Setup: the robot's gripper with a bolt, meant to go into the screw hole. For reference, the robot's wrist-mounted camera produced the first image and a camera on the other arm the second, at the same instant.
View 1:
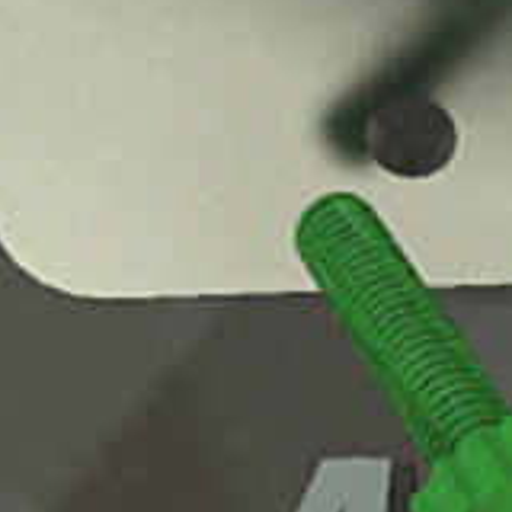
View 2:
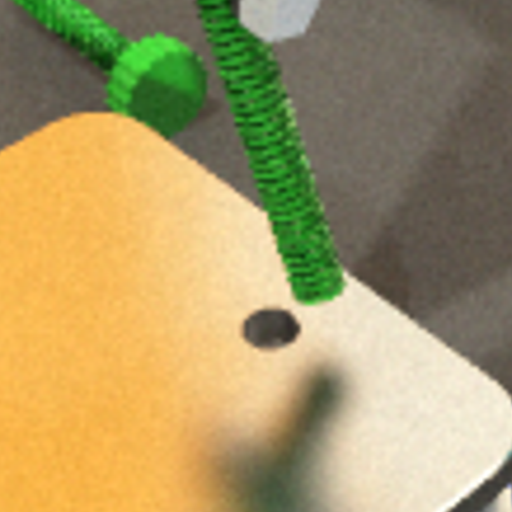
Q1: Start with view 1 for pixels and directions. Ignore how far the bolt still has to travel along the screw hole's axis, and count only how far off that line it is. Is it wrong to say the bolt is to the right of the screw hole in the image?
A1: Yes
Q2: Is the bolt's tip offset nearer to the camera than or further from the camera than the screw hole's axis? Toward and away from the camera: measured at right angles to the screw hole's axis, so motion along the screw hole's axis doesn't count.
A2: further
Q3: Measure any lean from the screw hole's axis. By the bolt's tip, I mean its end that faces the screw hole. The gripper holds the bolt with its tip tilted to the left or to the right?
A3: The tip is tilted to the left.
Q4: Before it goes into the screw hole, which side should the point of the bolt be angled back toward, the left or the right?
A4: It should be angled back toward the right.
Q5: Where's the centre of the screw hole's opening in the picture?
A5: (411, 137)
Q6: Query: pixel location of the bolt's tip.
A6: (334, 229)
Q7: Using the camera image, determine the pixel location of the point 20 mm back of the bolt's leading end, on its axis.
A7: (430, 376)
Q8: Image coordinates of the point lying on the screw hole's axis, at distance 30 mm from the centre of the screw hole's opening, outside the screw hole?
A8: (384, 360)
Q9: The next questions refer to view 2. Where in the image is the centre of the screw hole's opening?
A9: (270, 328)
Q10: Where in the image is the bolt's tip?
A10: (320, 291)
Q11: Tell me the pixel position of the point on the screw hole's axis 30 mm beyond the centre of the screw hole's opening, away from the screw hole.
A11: (246, 111)
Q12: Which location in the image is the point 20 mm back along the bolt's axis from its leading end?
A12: (264, 117)
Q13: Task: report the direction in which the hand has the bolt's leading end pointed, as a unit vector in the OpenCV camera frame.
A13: [0.18, 0.78, 0.59]
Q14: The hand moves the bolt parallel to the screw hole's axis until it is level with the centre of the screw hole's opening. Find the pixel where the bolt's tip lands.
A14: (323, 338)
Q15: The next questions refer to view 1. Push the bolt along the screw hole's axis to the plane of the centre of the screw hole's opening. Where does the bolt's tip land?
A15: (342, 180)
